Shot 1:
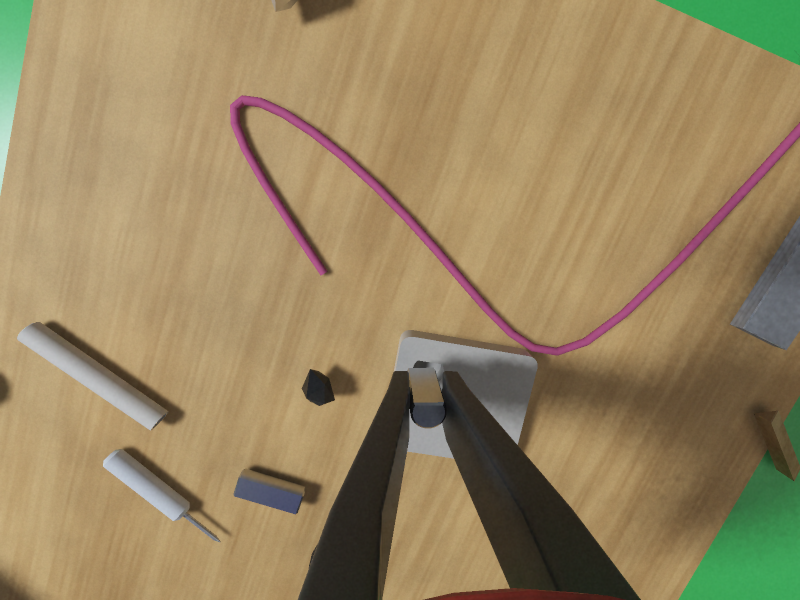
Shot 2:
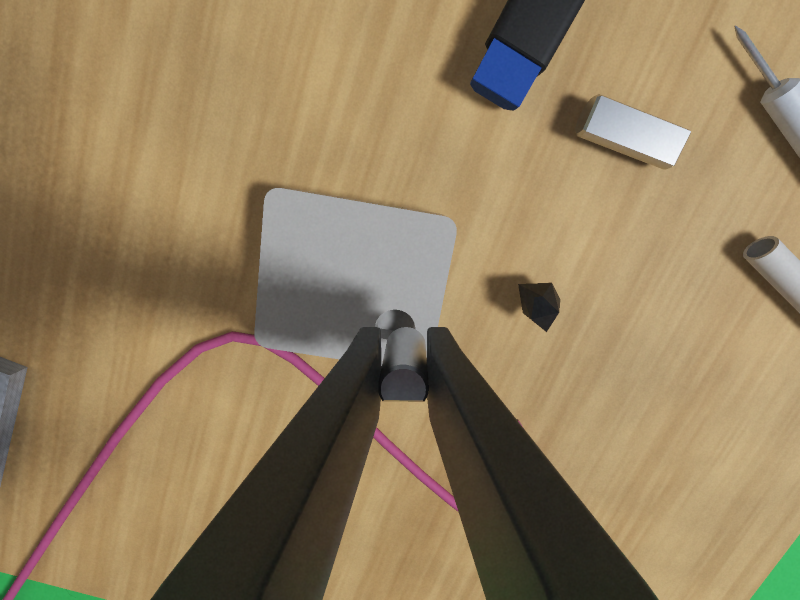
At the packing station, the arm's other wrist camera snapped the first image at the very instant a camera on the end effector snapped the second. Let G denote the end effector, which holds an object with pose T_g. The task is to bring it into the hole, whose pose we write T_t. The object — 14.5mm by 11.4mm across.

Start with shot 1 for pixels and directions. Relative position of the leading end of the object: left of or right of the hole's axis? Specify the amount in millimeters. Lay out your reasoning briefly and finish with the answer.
Tip at [421, 375], hole at [428, 371]
Gap along the axis ≈ 10.9 mm
Pushed straight in, it lands at [419, 366]
Its miss has a component of 7.5 px left
Scale that way ≈ 1.98 px/mm
Offset = 7.5 / 1.98 = 3.8 mm
So: 3.8 mm left
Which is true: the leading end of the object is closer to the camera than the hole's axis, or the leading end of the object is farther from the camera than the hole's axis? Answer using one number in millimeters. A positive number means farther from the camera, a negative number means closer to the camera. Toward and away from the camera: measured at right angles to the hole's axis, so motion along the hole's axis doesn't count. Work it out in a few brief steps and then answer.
Shot 1: tip at [421, 375], hole at [428, 371]
Shot 2: tip at [406, 345], hole at [395, 329]
Let g be the gap along the axis, d the offset away from shot 1's camera, and s the offset to the right in shot 1
s ≈ -3.8 mm
In shot 1 it looks 1.1 mm out along the axis: 0.38 g + 0.93 d + 0.02 s = 1.1
In shot 2 it looks 5.6 mm out along the axis: 0.34 g - 0.91 d + 0.26 s = 5.6
Solving: g = 10.9 mm, d = -3.2 mm
So: -3.2
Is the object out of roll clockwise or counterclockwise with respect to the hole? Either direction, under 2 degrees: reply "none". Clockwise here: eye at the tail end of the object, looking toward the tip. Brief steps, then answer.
Across its tip, its midline runs from [407, 375] to [434, 375]
Matched to the hole, that would run from [408, 373] to [433, 377]
So it's rolled about 10° counterclockwise
So: counterclockwise
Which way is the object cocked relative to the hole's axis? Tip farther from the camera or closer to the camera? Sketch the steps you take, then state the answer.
If it were straight, the object would be seen about 22° from end-on
It's seen about 24° from end-on
Its tail end leans 24 - 22 = 2° farther from the camera, so its tip points closer to the camera
So: closer
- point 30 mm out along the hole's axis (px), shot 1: [433, 397]
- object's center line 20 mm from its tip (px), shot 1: [424, 394]
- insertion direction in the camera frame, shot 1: [-0.02, -0.20, 0.98]
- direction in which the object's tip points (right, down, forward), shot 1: [-0.04, -0.23, 0.97]
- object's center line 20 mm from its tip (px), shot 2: [404, 366]
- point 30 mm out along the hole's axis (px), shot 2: [392, 360]
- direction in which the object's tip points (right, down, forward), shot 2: [0.03, -0.24, 0.97]
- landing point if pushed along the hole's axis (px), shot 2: [406, 334]
